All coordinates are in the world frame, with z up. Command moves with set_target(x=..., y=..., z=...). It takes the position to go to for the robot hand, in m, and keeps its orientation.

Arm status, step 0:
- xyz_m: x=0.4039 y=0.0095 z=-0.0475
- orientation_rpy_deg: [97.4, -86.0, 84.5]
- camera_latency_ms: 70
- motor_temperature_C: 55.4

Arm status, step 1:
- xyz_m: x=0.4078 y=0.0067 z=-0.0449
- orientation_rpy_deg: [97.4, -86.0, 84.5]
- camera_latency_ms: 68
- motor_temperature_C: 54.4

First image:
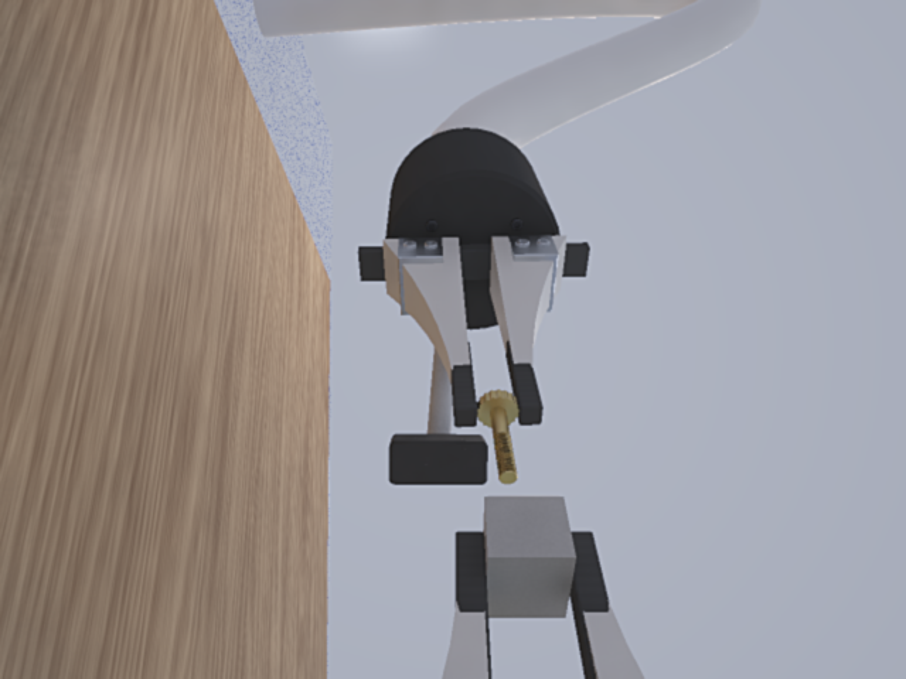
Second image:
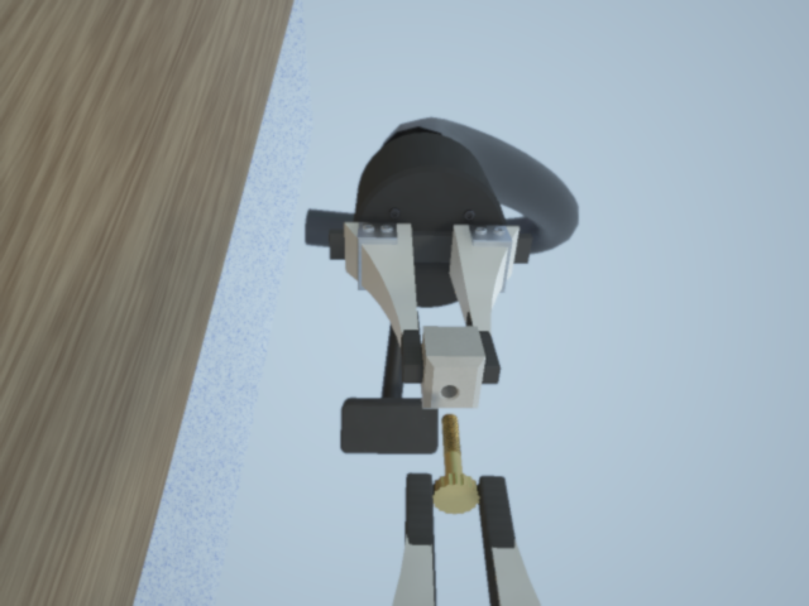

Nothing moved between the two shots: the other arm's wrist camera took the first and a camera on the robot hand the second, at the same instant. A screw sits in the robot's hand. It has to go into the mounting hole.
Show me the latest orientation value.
[97.4, -86.0, 84.5]
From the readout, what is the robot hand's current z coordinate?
-0.0449
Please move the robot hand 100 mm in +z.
set_target(x=0.4078, y=0.0067, z=0.0551)
